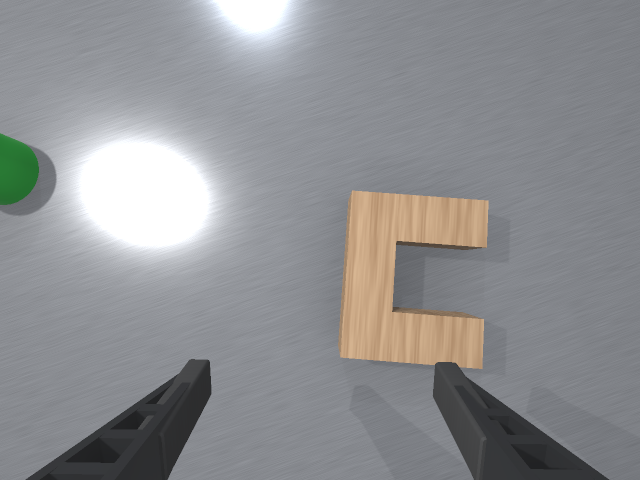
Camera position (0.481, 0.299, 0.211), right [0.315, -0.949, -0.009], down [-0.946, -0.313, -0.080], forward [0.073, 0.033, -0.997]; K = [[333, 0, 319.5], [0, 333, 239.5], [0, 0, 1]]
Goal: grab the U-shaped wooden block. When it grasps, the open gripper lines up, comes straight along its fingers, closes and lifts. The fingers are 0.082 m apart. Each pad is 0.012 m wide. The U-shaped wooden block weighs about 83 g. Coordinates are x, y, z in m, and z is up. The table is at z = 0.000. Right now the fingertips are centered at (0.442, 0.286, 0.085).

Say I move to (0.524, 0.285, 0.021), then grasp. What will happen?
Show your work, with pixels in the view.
Open fingertips: (298, 201) and (441, 202)
Their height above the table: 0.021 m
Way in: a finger hits the U-shaped wooden block at (457, 216).
Answer: A finger hits the U-shaped wooden block on the way in.
